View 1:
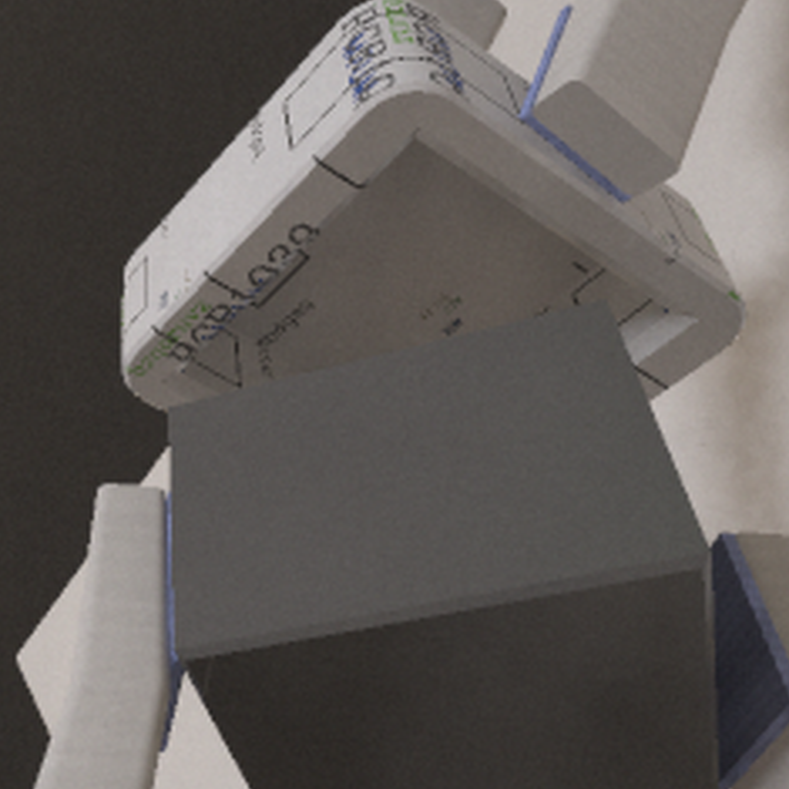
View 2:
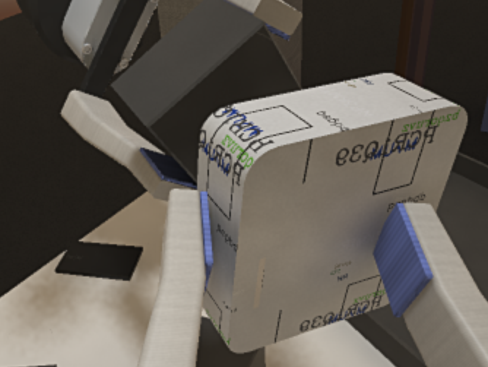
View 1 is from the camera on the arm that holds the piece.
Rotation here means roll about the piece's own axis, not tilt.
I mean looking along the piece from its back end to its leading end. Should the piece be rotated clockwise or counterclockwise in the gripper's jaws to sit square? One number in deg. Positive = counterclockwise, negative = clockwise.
-25.0
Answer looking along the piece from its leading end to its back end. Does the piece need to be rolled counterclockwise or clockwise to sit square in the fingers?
Counterclockwise
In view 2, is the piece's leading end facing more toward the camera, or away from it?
Toward
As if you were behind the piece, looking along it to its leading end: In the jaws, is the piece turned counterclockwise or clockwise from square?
Counterclockwise
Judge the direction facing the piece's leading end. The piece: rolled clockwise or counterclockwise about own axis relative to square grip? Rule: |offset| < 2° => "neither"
Clockwise
